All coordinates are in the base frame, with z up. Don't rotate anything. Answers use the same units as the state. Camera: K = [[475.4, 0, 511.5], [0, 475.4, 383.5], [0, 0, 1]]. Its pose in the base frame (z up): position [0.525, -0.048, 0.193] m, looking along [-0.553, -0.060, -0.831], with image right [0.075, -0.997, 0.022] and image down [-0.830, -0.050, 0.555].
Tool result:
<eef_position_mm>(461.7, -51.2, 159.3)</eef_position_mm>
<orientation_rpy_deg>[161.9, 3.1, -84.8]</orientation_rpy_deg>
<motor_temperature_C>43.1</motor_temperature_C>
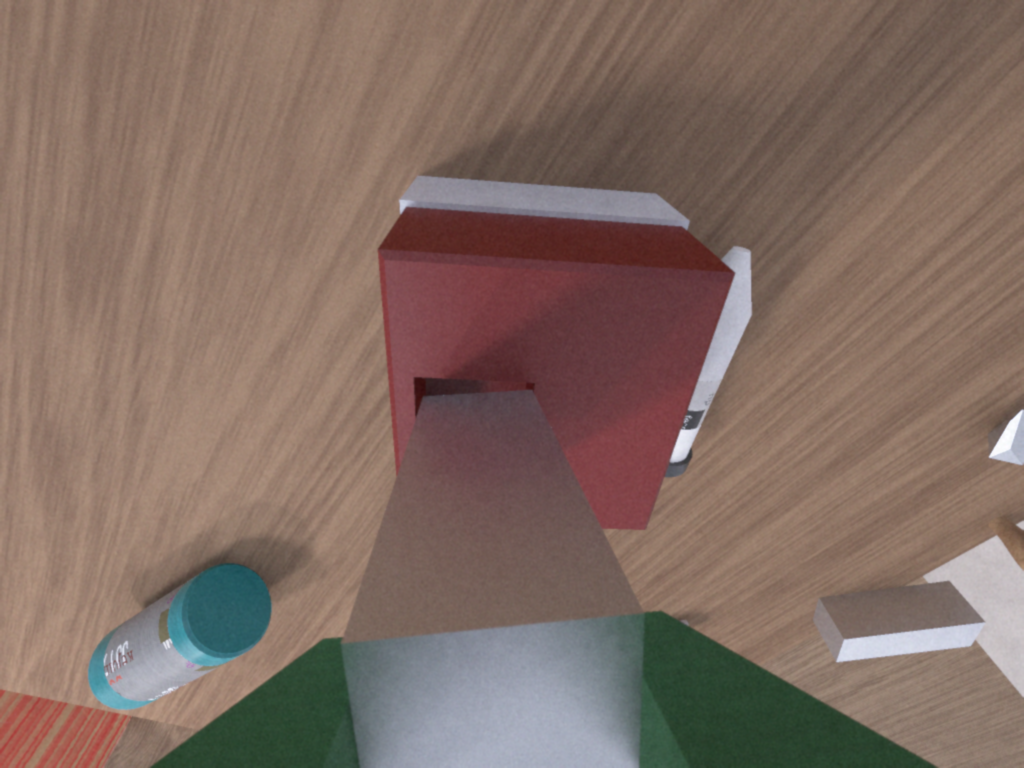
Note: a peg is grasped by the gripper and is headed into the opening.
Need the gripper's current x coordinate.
461.7
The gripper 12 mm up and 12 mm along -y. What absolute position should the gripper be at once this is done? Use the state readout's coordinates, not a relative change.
(461.7, -63.2, 171.3)
